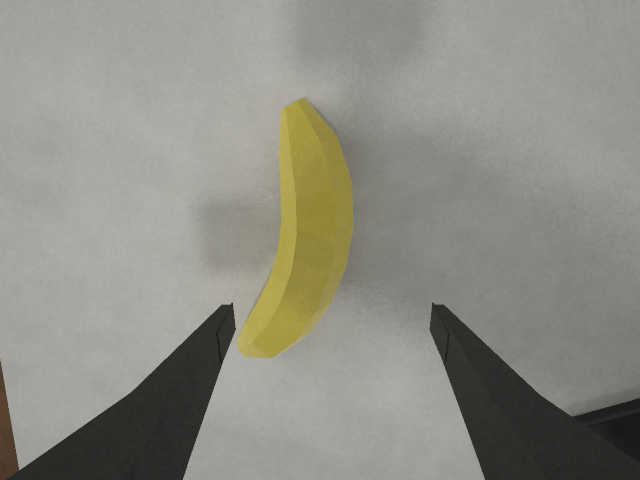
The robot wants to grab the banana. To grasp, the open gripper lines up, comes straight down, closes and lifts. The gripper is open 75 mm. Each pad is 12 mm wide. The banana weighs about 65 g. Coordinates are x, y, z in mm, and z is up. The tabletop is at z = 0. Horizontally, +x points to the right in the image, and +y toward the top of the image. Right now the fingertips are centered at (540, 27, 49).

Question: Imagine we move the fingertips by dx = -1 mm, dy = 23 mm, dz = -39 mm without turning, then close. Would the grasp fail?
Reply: No

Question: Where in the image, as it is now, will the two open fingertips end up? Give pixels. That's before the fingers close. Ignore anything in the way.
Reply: (249, 226) and (413, 225)

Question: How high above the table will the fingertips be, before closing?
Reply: 10 mm

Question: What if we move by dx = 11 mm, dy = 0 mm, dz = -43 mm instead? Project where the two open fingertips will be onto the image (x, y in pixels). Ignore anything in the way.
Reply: (278, 269) and (433, 268)

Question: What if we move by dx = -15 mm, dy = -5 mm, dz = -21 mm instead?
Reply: (213, 298) and (383, 298)

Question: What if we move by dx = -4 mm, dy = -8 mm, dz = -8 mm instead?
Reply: (232, 322) and (414, 322)

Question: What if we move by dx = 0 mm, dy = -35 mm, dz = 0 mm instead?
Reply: (241, 389) and (421, 390)

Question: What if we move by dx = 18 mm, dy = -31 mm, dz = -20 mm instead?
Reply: (288, 350) and (452, 350)

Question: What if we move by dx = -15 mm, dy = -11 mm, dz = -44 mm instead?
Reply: (226, 287) and (375, 287)

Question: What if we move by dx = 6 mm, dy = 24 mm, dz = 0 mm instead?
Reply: (245, 259) and (454, 259)
